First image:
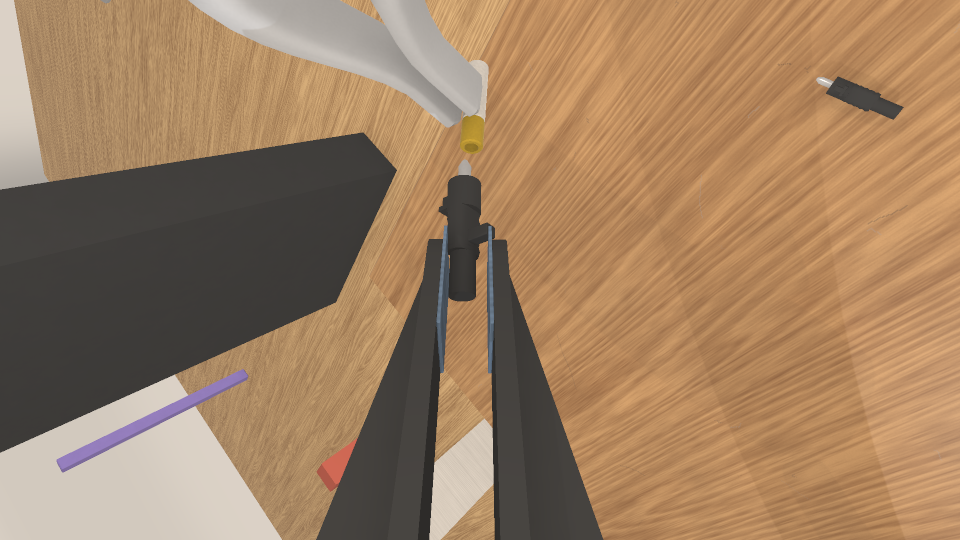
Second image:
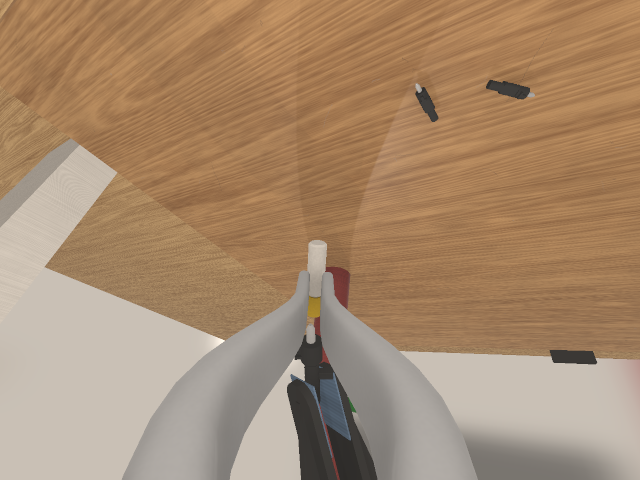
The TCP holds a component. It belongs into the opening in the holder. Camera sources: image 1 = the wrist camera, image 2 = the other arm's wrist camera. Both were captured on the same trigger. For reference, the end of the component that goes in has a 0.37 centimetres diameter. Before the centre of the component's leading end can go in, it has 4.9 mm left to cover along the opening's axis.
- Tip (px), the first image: (464, 161)
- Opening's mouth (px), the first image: (471, 147)
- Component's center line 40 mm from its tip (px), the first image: (462, 288)
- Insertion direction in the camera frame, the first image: [0.06, -0.92, 0.38]
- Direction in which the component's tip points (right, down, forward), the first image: [0.00, -0.91, 0.42]
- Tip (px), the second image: (310, 324)
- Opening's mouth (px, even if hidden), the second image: (313, 313)
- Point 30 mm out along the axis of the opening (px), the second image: (310, 370)
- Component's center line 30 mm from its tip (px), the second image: (312, 380)
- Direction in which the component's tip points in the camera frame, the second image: [-0.01, -0.94, -0.34]
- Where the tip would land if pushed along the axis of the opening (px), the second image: (311, 314)
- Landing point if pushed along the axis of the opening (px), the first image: (466, 147)
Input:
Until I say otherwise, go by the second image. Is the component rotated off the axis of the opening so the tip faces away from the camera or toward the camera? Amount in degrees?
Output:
0°
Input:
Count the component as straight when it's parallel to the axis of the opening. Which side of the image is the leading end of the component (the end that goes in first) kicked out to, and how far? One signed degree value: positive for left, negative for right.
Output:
4°
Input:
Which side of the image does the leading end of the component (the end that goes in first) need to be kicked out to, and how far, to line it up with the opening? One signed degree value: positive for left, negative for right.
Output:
-4°
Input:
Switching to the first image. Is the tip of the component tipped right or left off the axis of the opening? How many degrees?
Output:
Left, 3°
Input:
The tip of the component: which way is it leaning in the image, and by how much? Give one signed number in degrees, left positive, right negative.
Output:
3°
